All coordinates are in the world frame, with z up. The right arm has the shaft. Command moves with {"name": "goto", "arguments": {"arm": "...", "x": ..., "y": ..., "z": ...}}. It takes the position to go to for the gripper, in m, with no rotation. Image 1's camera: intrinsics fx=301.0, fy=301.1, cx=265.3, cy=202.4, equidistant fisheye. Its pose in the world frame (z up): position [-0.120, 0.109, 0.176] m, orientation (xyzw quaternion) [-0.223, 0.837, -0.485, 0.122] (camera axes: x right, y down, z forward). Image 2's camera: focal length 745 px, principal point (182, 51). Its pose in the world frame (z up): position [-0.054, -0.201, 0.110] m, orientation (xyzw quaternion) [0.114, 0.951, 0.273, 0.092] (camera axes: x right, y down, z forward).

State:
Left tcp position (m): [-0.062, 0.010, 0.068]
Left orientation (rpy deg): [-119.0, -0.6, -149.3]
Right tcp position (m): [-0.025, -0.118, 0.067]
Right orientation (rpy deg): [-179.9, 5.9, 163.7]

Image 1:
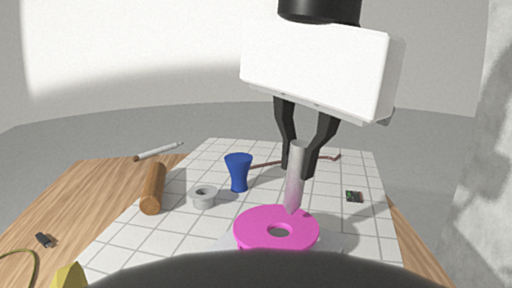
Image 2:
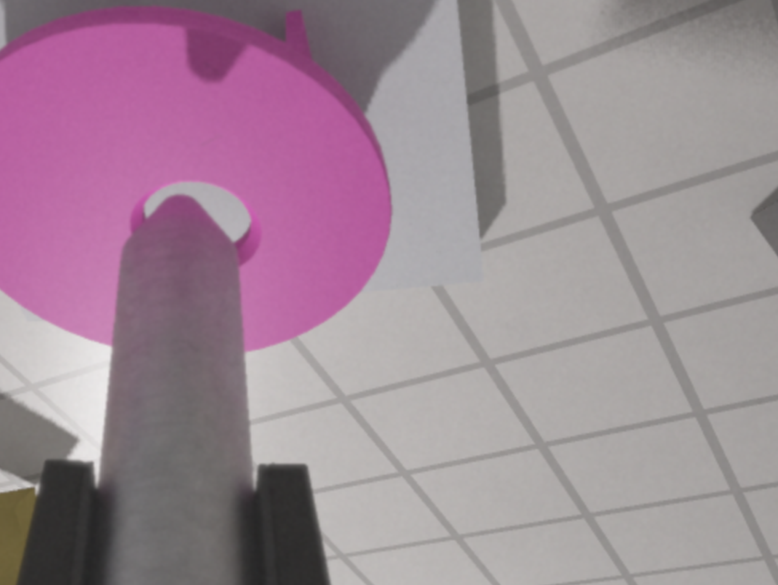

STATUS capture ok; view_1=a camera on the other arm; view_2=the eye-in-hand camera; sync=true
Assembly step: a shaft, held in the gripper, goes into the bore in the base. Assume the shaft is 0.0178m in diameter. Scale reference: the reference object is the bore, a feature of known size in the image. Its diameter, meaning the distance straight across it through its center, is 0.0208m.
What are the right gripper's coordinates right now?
[-0.025, -0.118, 0.067]
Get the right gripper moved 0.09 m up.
{"name": "goto", "arguments": {"arm": "right", "x": -0.025, "y": -0.118, "z": 0.157}}
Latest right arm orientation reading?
[-179.9, 5.9, 163.7]
